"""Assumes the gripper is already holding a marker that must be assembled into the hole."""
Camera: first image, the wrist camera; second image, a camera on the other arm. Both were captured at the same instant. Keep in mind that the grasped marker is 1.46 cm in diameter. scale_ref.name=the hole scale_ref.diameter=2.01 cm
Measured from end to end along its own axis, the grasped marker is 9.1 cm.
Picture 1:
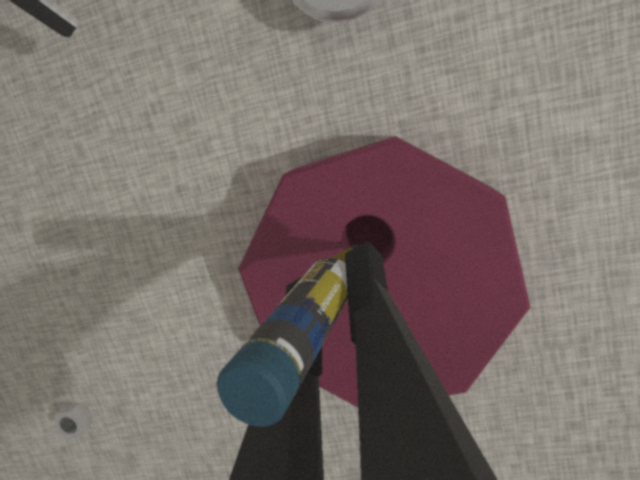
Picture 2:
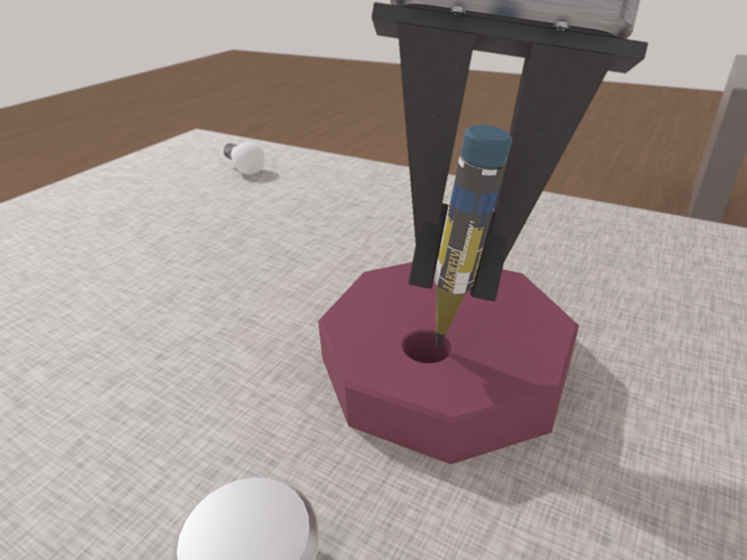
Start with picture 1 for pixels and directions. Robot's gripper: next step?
Tilt the marker's tail end 7° right and 4° closer to the camera, pivoting on its leading end. Move the marker 4 mm right and 2 mm closer to the camera. Then push it straight in.
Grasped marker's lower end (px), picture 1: [355, 246]
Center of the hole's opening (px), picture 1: [366, 241]
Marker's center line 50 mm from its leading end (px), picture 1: [314, 303]
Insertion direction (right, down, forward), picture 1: [0.16, -0.26, 0.95]
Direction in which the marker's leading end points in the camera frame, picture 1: [0.30, -0.30, 0.91]
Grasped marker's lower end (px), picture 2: [437, 345]
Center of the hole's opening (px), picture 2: [427, 345]
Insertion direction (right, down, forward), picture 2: [0.03, 0.84, 0.55]
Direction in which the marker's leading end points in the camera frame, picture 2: [-0.10, 0.80, 0.60]
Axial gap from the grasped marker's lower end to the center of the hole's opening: 1 mm
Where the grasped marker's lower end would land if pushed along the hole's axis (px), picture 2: [437, 348]
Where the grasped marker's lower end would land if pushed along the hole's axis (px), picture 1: [355, 245]
